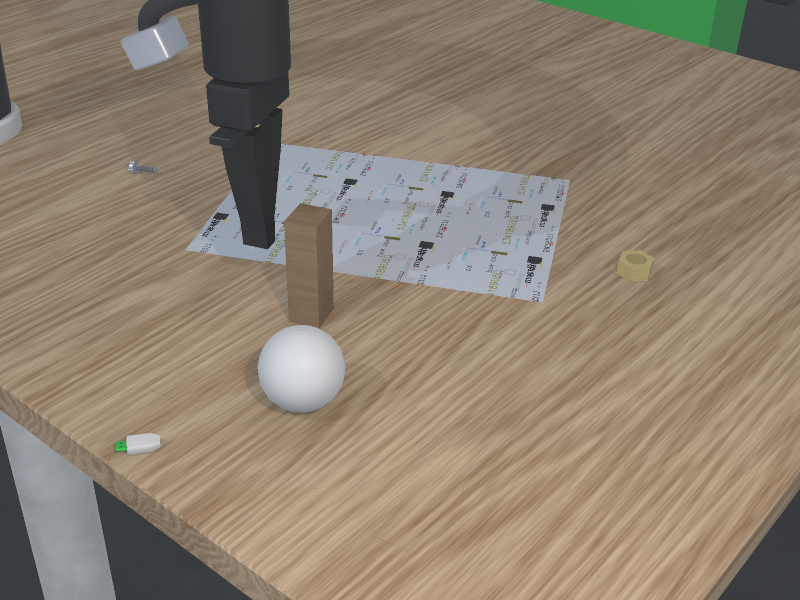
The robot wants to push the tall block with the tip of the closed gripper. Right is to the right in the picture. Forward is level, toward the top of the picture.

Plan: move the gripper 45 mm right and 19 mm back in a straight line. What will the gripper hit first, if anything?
The tall block
